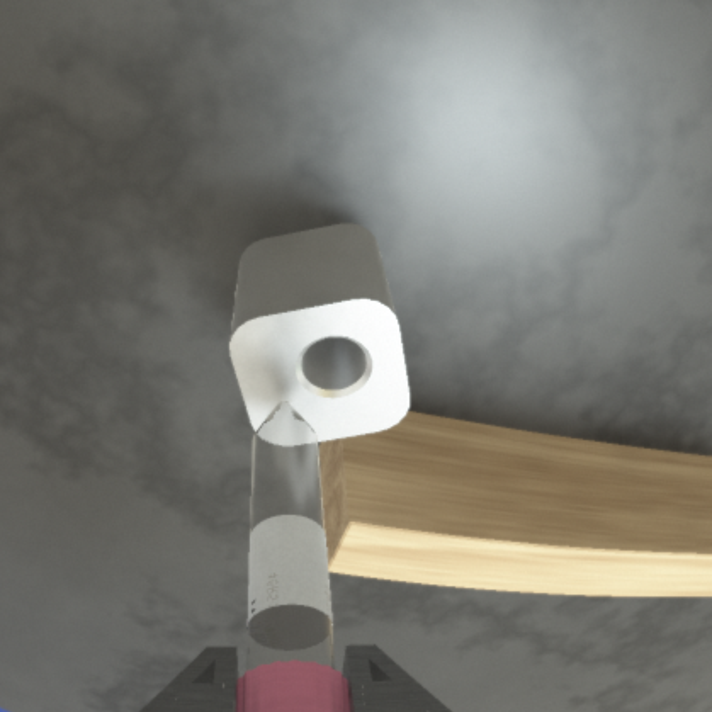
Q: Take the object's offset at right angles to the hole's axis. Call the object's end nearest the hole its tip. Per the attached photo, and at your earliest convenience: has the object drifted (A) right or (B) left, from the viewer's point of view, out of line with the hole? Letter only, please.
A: B
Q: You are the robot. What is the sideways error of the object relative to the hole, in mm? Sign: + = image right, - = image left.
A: -12.6 mm
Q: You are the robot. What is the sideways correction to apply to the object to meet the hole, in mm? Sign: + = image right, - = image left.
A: +12.6 mm
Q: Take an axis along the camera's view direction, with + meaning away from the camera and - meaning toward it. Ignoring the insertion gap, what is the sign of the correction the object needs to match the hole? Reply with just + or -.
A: -
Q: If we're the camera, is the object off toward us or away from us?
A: away from us
